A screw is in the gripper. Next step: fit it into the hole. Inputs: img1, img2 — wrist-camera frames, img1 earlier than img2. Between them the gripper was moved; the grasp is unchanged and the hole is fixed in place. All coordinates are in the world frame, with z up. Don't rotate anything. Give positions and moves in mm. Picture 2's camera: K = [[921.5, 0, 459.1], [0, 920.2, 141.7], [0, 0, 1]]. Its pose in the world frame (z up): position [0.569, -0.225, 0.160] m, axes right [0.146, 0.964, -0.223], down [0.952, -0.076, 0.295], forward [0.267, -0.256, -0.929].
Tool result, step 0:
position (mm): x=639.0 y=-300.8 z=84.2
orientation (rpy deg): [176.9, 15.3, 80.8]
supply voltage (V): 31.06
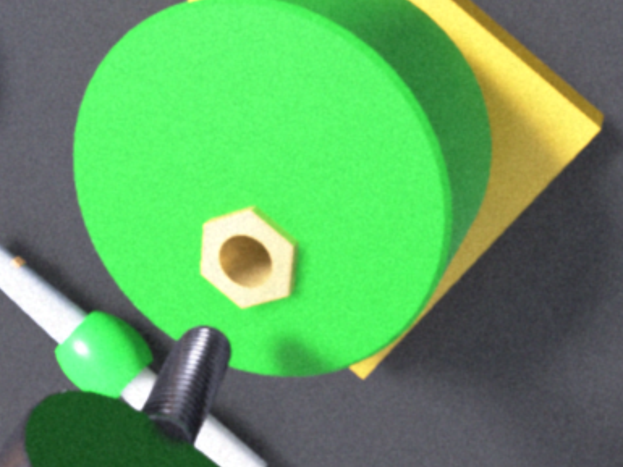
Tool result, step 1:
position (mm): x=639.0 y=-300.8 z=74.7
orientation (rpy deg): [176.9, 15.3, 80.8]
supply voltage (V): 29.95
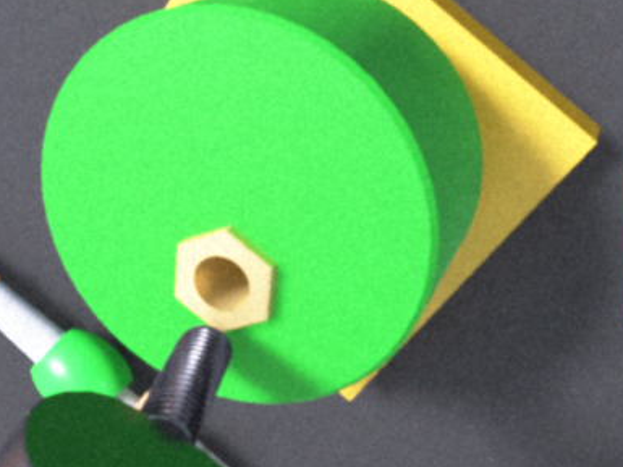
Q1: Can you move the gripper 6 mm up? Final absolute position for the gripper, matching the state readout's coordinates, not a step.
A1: x=639.0 y=-300.8 z=80.7
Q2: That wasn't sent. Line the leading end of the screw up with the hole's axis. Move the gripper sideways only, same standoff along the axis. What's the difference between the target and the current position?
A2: x=-11.1 y=4.5 z=0.0
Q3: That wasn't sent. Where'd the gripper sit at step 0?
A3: x=639.0 y=-300.8 z=84.2
